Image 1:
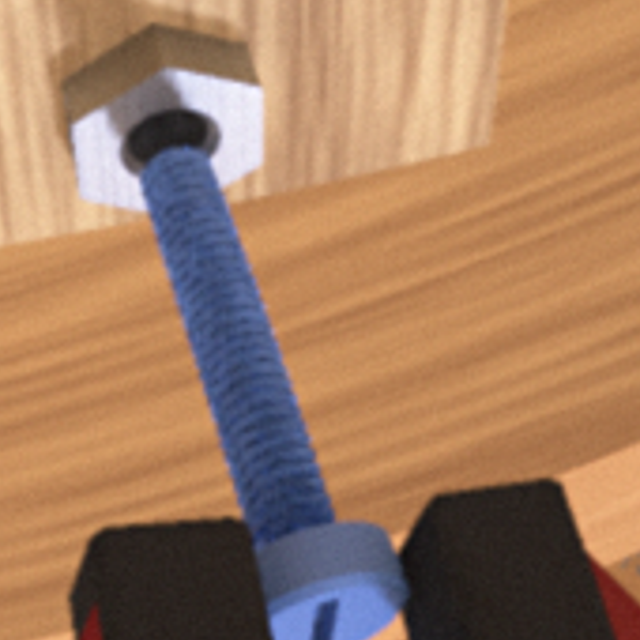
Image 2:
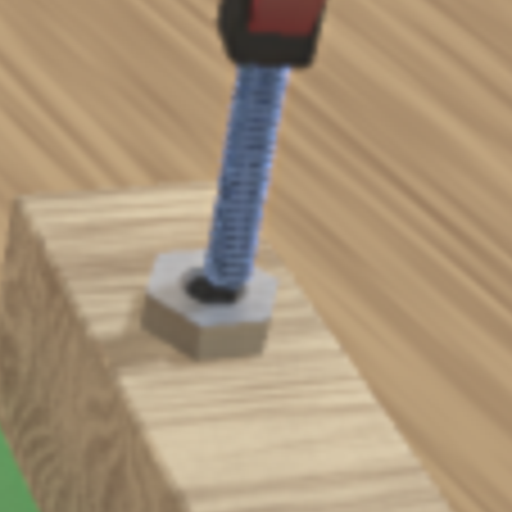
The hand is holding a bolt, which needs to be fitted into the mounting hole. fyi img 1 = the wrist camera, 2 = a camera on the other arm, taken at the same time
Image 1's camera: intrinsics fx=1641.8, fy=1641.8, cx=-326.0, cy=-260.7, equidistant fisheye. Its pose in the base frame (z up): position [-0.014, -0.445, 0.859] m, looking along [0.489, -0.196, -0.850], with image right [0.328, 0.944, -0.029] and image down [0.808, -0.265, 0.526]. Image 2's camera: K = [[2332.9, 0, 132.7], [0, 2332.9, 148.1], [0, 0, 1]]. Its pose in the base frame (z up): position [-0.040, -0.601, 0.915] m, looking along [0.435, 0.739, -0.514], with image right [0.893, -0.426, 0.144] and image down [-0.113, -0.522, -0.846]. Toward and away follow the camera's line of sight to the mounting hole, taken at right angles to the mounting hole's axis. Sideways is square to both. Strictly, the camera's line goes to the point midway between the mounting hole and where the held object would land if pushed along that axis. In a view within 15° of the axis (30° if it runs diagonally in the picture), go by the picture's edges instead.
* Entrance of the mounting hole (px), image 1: [170, 145]
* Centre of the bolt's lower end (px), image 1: [174, 172]
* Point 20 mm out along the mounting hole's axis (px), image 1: [235, 397]
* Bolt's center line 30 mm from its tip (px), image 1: [306, 571]
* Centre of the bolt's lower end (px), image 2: [226, 275]
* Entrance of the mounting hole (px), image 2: [212, 286]
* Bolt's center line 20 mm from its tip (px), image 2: [258, 94]
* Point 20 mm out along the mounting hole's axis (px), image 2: [247, 112]
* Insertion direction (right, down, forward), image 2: [-0.14, 0.85, 0.51]
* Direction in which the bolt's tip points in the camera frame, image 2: [-0.13, 0.88, 0.47]
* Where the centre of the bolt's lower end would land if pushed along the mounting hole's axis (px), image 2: [224, 285]
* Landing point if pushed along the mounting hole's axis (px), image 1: [171, 158]
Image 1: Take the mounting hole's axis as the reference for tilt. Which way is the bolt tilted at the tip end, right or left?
Left
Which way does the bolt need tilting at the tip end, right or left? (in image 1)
Right
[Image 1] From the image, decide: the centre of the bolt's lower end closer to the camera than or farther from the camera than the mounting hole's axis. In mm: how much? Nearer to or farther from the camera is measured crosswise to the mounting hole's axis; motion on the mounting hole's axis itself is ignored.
Farther, 1.3 mm
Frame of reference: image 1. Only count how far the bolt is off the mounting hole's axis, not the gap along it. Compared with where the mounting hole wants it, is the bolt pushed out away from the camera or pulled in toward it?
Pushed out
